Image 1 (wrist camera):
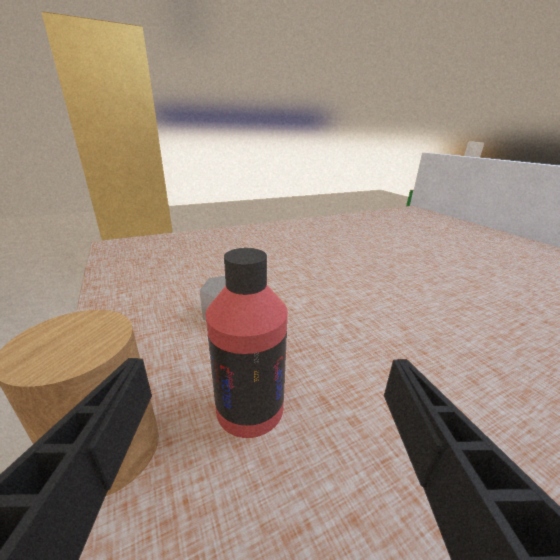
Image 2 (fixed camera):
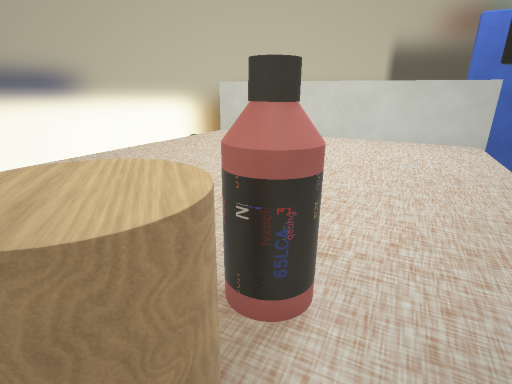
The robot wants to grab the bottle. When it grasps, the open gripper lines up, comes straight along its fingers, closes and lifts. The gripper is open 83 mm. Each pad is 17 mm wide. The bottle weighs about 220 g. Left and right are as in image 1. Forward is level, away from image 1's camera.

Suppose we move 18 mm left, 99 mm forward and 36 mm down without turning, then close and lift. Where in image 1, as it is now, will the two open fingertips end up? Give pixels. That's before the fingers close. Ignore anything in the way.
[187, 307] and [306, 308]

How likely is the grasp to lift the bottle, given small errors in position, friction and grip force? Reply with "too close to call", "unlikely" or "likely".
likely

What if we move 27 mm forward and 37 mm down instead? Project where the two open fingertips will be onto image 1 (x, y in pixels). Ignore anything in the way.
[184, 391] and [355, 391]

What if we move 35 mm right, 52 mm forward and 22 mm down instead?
[260, 335] and [412, 336]

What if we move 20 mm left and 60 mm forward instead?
[154, 290] and [313, 292]

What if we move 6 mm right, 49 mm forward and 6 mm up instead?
[199, 291] and [370, 293]

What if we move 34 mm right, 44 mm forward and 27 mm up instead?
[256, 258] and [444, 260]

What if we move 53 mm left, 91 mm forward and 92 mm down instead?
[147, 374] and [257, 374]

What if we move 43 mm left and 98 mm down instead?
[96, 522] and [264, 520]

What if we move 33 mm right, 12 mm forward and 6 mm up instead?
[248, 342] and [467, 344]
